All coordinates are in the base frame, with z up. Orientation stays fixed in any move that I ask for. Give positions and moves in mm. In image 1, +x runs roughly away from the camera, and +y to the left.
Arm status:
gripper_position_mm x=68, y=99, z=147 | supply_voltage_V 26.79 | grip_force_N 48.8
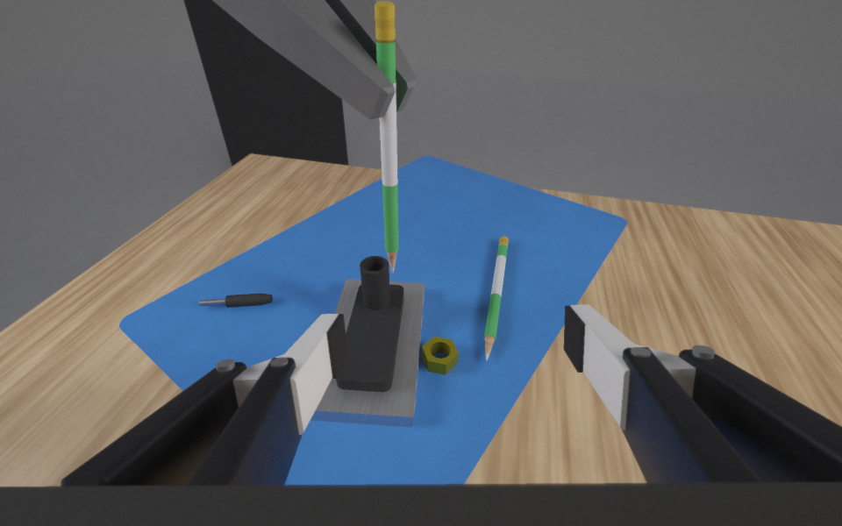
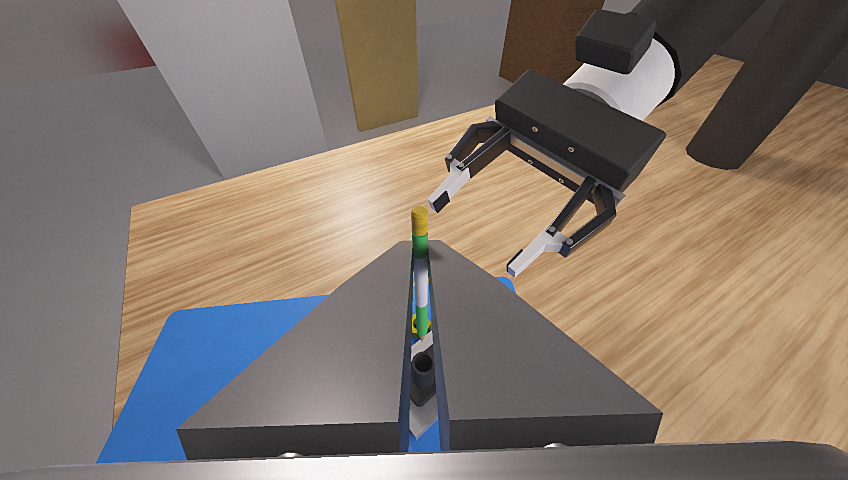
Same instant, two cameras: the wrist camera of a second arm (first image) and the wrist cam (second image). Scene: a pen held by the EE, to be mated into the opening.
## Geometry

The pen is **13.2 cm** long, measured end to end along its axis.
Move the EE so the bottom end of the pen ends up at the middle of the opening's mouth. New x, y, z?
x=77, y=111, z=146
